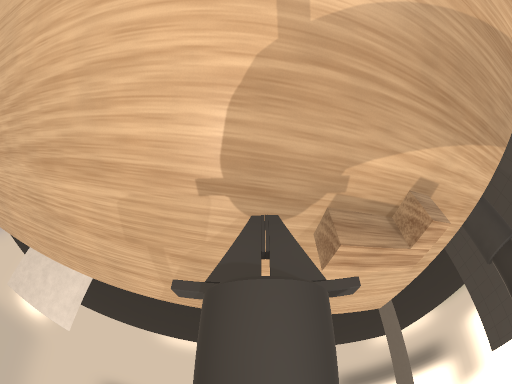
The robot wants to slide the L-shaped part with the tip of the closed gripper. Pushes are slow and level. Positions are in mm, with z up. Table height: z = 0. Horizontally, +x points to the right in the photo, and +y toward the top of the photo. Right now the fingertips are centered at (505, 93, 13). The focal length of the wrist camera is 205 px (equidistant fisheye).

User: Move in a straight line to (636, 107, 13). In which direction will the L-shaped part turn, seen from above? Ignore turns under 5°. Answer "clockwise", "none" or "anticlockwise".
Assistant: clockwise

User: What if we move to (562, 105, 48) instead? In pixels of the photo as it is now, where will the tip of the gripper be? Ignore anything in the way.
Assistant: (378, 247)
